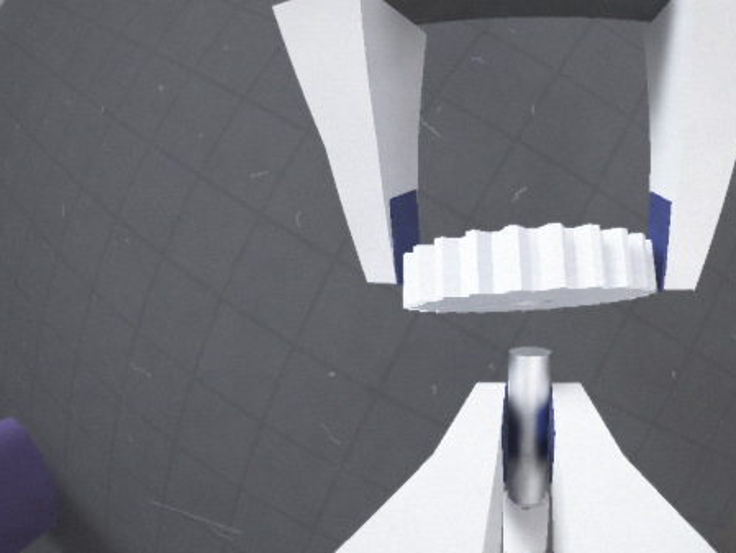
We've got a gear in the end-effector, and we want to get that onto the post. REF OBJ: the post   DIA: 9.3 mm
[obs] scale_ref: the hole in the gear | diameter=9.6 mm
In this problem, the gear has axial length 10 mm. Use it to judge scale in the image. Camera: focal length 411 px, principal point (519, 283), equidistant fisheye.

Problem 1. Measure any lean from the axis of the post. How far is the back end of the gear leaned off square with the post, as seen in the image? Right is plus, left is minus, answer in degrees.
-5°

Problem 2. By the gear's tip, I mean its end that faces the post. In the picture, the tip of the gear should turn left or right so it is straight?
left

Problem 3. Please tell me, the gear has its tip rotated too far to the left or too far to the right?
Too far to the right.

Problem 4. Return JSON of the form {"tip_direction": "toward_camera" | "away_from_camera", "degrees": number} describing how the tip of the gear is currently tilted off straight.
{"tip_direction": "toward_camera", "degrees": 11}
